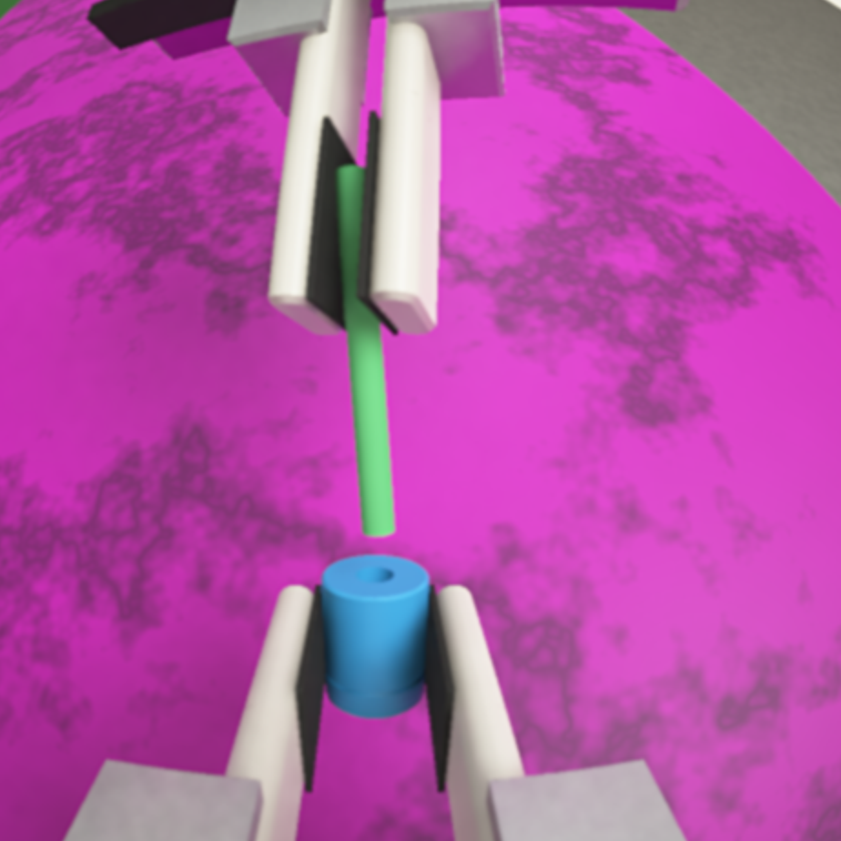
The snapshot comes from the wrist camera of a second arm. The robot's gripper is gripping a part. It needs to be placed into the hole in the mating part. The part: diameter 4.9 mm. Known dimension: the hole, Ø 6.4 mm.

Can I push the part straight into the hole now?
Not yet. Tilt the part's tail end 4° right, pivoting on its tip. Shift the part 0.5 mm left and 5.4 mm to the far side. Then push it straight in.
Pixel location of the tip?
(378, 531)
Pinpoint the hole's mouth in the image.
(374, 574)
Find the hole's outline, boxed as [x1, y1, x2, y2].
[355, 566, 394, 582]
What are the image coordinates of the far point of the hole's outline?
(375, 566)
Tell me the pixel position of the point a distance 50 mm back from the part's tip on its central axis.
(353, 190)
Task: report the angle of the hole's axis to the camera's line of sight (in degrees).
65°
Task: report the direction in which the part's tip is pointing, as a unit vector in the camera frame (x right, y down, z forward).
[0.07, 0.99, 0.13]
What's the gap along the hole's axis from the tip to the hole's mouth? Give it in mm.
9.7 mm
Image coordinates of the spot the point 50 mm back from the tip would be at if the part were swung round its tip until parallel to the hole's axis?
(378, 187)
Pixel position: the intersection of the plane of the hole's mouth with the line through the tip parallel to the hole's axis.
(378, 588)
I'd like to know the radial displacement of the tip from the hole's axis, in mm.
5.4 mm
